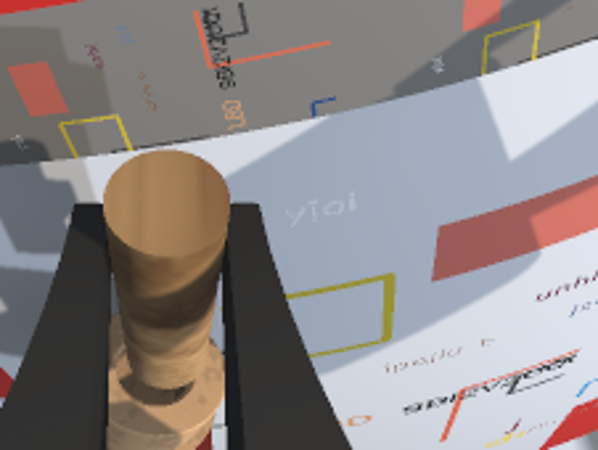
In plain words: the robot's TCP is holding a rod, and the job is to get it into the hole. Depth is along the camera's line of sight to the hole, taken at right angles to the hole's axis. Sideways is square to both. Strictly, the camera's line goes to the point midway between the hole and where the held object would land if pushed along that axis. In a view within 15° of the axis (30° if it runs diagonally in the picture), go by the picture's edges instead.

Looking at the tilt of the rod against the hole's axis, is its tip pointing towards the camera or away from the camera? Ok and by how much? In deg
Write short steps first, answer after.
Tip at [166, 353]
50 mm back along its center line: [166, 225]
If it were straight, that would be at [263, 185]
The difference has a component of 69.9 px towards the camera
At about 6.57 px/mm, that's 69.9 / 6.57 = 10.6 mm
Its back end leans asin(10.6 / 50) = 12° that way, so its tip points away from the camera
Final answer: away, 12 degrees
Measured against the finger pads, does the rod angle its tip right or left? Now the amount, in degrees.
0 degrees
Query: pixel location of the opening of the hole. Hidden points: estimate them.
[154, 369]
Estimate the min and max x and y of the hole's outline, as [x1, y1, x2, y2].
[116, 338, 191, 402]
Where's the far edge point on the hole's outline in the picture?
[170, 343]
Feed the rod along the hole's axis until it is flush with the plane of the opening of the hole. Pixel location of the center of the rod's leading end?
[154, 373]
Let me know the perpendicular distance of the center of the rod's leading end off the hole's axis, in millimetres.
0.7 mm
